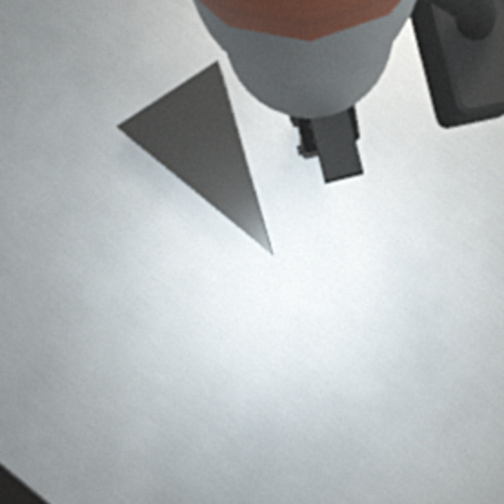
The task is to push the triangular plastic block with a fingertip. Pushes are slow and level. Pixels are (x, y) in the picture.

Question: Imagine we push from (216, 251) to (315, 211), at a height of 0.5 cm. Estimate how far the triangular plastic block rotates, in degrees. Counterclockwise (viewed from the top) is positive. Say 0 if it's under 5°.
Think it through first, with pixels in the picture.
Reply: In the picture, it goes mostly right.
The center of mass is at (204, 150).
The push's line passes below the center of mass.
Pushing right, below the center of mass, turns it counterclockwise.
Answer: 33
